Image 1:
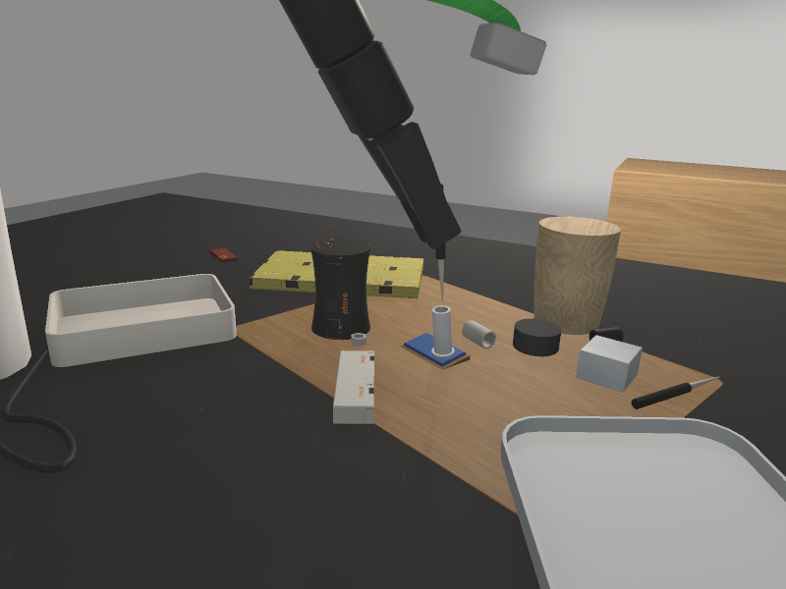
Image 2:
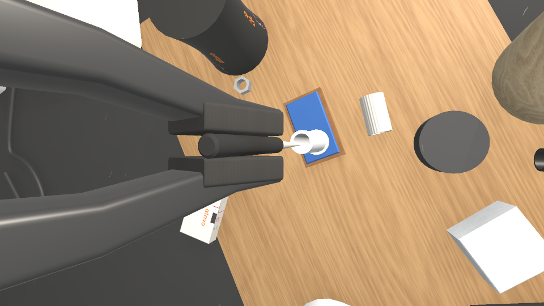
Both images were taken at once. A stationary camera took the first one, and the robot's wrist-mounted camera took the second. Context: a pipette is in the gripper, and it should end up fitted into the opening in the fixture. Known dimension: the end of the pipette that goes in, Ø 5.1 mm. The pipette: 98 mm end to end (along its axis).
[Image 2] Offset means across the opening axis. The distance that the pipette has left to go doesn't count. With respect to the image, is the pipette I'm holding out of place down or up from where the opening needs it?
down

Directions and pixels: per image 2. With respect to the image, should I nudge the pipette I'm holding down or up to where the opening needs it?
up
